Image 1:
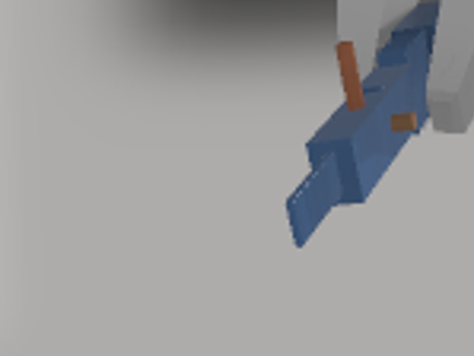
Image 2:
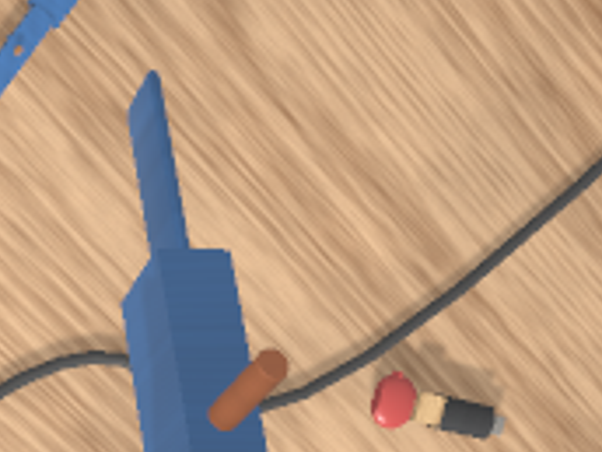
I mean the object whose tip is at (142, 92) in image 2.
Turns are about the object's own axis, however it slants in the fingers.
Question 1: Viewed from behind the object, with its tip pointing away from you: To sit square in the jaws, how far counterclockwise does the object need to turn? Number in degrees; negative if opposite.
+14
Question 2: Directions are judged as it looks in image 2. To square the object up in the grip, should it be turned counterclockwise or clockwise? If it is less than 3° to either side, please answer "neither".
counterclockwise
